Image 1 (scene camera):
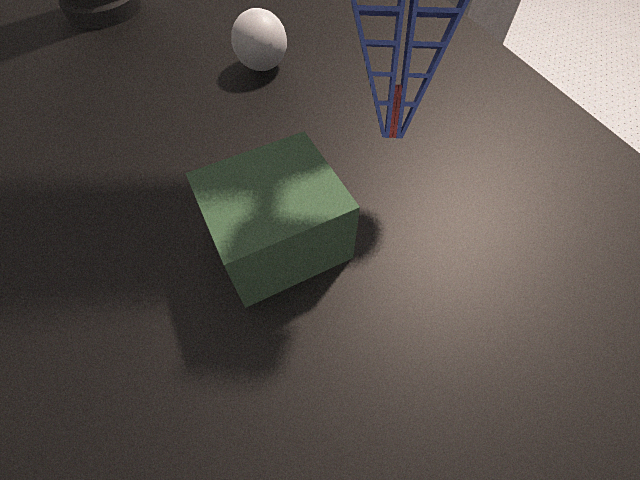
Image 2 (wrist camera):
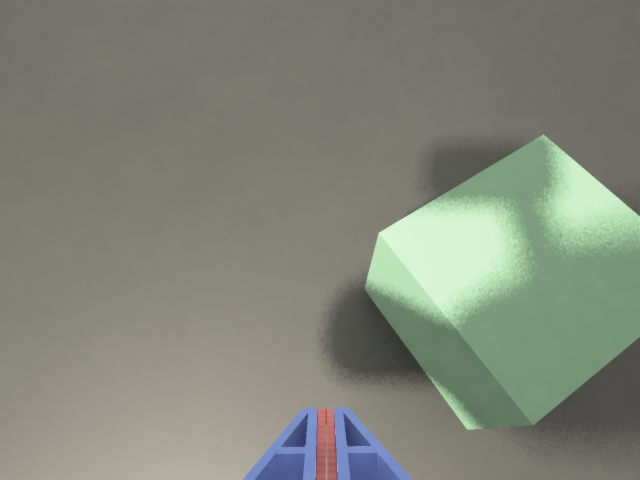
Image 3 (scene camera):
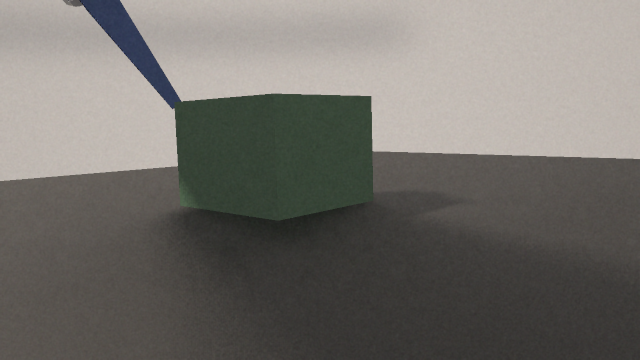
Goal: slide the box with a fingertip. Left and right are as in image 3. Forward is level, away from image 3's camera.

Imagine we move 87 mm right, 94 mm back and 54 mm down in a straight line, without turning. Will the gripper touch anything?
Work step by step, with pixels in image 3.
Path of the gripper's tip: (177, 105) to (309, 206)
Height above the table: 57 mm to 3 mm
After 45 mm, a finger hits the box at (201, 102).
Answer: Yes
